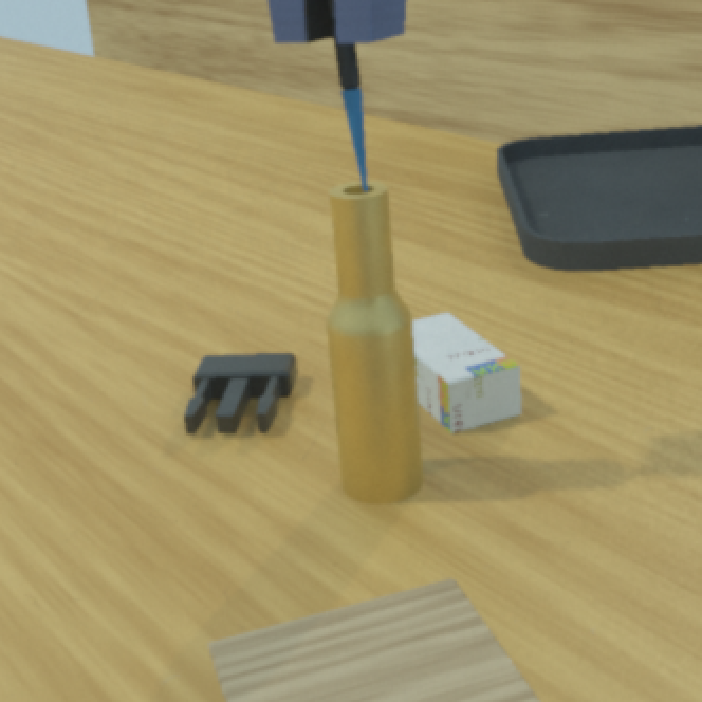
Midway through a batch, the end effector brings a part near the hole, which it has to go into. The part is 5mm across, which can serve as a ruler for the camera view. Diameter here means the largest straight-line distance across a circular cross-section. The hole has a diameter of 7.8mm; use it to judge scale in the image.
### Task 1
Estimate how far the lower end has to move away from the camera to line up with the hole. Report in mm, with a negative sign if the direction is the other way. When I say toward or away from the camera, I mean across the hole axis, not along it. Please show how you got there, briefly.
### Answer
Lower end at [365, 190], hole at [358, 189]
Gap along the axis ≈ 0.2 mm
Pushed straight in, it lands at [365, 191]
Its miss has a component of 2.6 px closer to the camera
Scale that way ≈ 1.18 px/mm
Offset = 2.6 / 1.18 = 2.2 mm
Answer: 2.2
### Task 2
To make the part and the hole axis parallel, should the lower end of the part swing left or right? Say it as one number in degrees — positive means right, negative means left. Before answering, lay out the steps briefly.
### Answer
Lower end at [365, 190]
30 mm back along its center line: [348, 66]
If it were straight, that would be at [355, 68]
The difference has a component of 7.4 px left
At about 4.26 px/mm, that's 7.4 / 4.26 = 1.7 mm
Its top leans asin(1.7 / 30) = 3° that way, so its lower end points right
Answer: -3
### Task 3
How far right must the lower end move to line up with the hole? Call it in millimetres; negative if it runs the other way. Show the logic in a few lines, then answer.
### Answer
Lower end at [365, 190], hole at [358, 189]
Gap along the axis ≈ 0.2 mm
Pushed straight in, it lands at [365, 191]
Its miss has a component of 6.9 px right
Scale that way ≈ 4.12 px/mm
Offset = 6.9 / 4.12 = 1.7 mm
Answer: -1.7
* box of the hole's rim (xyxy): [342, 185, 374, 194]
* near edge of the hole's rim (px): [358, 194]
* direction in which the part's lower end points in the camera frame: [0.14, 0.97, 0.20]
